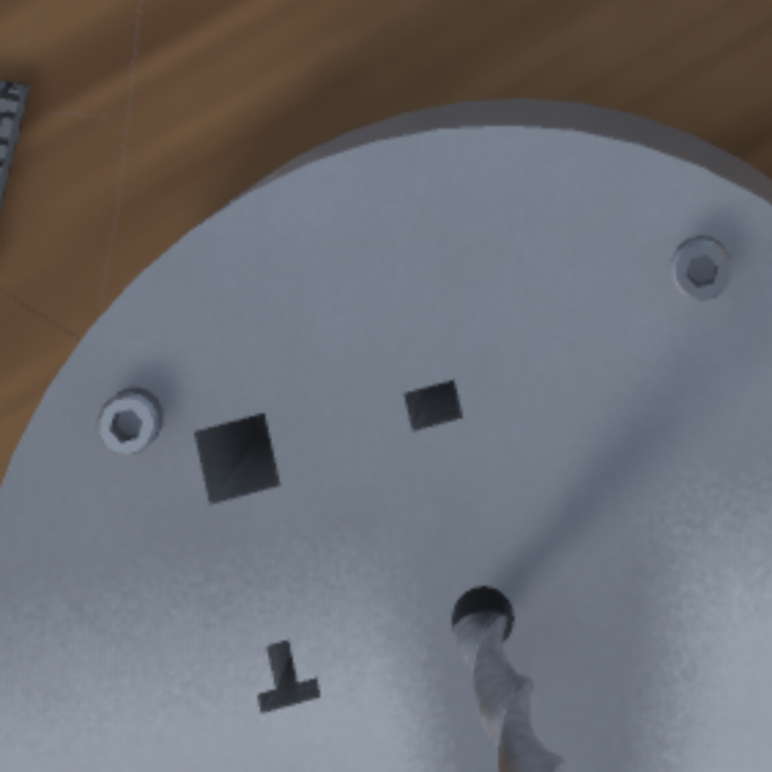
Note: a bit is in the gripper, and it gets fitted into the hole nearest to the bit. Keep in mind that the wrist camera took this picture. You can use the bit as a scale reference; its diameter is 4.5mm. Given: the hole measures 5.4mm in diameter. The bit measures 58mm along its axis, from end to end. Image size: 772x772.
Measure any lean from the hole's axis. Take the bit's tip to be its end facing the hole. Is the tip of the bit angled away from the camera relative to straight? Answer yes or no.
yes
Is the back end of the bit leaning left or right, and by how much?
Right, 14°
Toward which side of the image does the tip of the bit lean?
Left
